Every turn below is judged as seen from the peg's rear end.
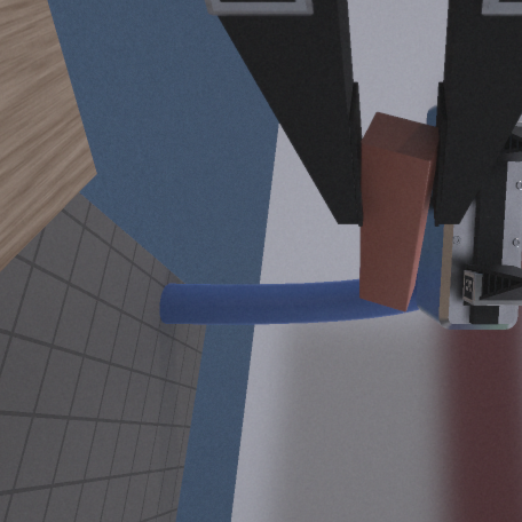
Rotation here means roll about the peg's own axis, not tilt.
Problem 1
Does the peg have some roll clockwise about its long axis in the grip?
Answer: yes
